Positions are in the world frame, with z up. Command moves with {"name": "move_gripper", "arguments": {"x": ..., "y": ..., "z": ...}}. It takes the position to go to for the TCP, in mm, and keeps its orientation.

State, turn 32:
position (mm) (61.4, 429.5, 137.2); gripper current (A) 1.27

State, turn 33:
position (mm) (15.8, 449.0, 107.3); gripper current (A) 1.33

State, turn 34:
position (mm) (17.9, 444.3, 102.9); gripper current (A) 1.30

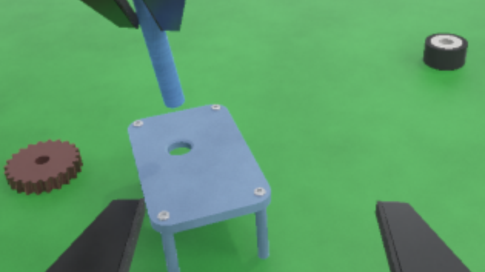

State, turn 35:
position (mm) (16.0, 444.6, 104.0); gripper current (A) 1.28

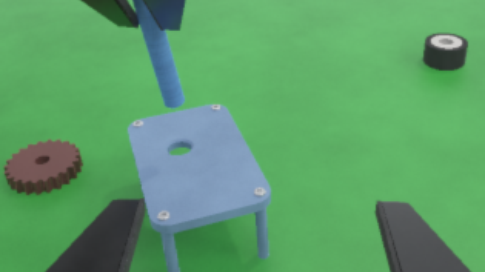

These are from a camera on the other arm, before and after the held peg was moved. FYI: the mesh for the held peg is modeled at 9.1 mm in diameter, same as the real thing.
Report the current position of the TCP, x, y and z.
(16.0, 444.6, 104.0)
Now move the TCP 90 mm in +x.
{"name": "move_gripper", "arguments": {"x": 106.0, "y": 444.6, "z": 104.0}}
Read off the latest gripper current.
1.28 A
